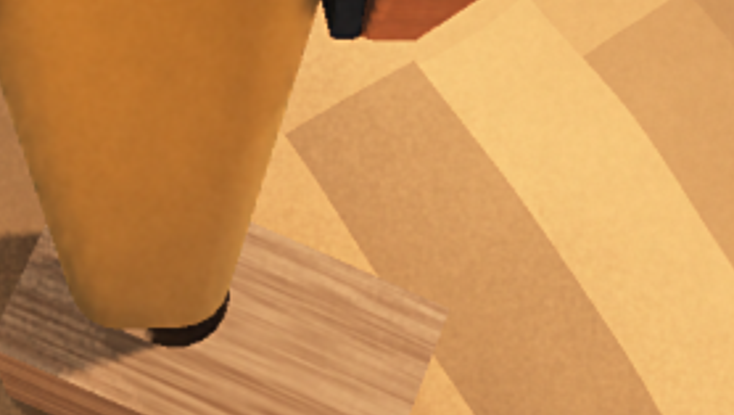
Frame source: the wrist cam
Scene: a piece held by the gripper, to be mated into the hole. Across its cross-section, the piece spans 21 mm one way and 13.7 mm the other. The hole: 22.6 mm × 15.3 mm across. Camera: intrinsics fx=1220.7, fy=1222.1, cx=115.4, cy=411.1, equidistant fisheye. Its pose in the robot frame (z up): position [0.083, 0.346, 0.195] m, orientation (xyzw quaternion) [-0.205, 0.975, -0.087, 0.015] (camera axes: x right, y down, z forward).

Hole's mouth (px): (148, 282)
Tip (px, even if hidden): (149, 277)
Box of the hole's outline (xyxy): [68, 219, 228, 347]
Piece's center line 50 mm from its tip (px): (148, 164)
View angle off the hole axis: 16°
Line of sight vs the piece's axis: 12°
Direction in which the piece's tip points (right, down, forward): [0.03, 0.10, 0.99]
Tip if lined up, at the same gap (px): (150, 266)
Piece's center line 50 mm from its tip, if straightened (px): (167, 123)
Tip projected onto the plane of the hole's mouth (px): (147, 292)

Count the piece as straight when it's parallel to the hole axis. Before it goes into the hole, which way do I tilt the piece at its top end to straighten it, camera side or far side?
Far side

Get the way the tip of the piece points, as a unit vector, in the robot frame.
[0.00, -0.09, -1.00]

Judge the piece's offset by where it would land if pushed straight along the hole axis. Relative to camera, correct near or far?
Far

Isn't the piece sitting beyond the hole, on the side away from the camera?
No

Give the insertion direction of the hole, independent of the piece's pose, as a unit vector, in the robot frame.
[0.00, 0.00, -1.00]

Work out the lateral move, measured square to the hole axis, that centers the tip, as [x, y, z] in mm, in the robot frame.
[0.4, -1.5, 0.0]

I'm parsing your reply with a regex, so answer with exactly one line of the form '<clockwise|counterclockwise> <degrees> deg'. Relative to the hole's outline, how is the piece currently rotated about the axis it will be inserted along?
counterclockwise 26 deg

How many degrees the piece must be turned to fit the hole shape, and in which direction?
26° clockwise
